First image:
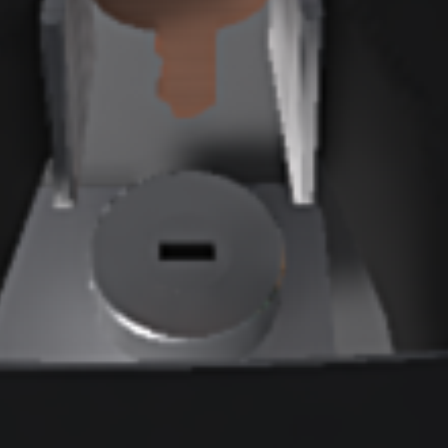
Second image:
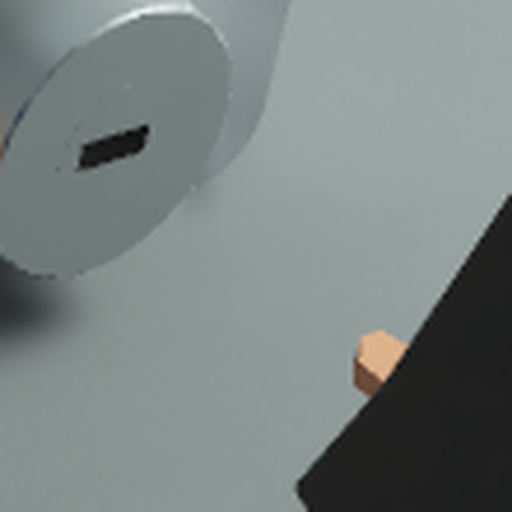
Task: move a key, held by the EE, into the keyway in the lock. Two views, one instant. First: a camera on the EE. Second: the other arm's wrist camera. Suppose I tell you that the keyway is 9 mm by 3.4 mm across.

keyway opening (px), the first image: [186, 251]
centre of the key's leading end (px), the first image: [183, 109]
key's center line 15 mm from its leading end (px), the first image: [182, 37]
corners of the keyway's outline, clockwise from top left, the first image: [158, 243], [214, 242], [215, 260], [158, 261]
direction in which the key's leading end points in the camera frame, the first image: [0.04, 0.66, 0.75]
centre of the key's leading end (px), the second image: [367, 344]
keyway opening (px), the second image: [113, 147]
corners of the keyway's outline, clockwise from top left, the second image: [82, 144], [149, 123], [143, 151], [76, 172]
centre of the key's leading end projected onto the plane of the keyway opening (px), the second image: [113, 144]
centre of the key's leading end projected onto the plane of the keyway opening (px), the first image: [186, 253]

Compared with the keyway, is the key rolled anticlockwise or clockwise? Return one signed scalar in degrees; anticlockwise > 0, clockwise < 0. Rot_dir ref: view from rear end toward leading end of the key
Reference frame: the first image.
0.0

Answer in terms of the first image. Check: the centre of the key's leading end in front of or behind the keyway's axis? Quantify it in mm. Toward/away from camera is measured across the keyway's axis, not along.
0 mm

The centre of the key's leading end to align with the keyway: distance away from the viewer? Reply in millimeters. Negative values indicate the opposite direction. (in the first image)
0

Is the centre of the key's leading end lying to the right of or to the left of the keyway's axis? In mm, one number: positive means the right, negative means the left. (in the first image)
0

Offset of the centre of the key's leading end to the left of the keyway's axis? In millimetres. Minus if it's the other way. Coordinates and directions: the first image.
0

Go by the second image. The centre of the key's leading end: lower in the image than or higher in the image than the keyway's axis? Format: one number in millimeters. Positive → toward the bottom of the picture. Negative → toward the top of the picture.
0
